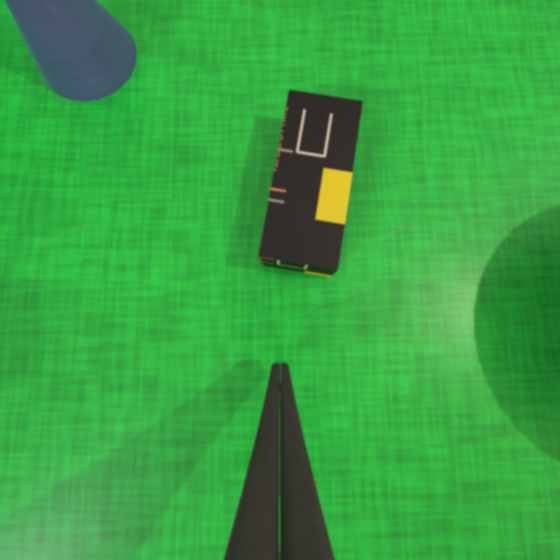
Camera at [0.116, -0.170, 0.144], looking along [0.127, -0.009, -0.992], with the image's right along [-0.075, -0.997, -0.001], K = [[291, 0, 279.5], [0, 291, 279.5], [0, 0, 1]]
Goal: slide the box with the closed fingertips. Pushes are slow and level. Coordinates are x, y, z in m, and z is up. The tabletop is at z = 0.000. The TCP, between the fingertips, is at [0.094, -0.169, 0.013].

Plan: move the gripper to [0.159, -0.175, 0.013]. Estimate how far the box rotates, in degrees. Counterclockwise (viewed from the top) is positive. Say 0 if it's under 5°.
-8

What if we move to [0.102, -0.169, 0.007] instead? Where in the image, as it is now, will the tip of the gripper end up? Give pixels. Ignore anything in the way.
[278, 347]

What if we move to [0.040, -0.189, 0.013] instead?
[339, 498]

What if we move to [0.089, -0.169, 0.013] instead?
[280, 379]

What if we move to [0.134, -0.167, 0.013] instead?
[269, 278]
